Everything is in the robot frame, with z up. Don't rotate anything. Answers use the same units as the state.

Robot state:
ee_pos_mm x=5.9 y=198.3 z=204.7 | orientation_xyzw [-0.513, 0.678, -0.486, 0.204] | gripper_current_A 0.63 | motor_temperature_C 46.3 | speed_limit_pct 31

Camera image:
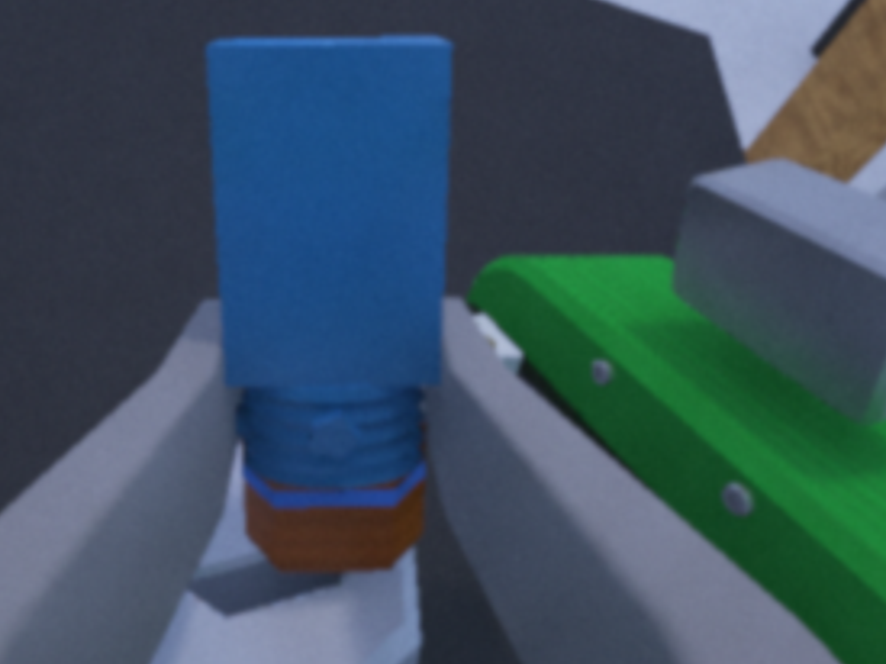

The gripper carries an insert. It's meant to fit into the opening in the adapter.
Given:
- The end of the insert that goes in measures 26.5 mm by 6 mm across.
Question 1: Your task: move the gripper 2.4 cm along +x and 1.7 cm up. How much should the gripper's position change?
x=24.0 y=0.0 z=17.0
